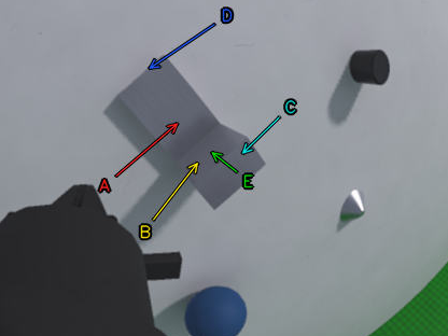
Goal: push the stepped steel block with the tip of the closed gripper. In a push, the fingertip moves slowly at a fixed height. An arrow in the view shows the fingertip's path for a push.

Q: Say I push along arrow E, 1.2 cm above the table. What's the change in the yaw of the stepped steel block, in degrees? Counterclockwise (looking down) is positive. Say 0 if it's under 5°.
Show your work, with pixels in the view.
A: The push goes from [236, 171] to [212, 152].
In the view, it goes mostly left.
The center of mass is at [200, 143]. Projected to the push's height, it's at [197, 140].
The push's line passes through the center of mass.
Pushing left, through the center of mass, slides it with almost no turn.
Answer: 0
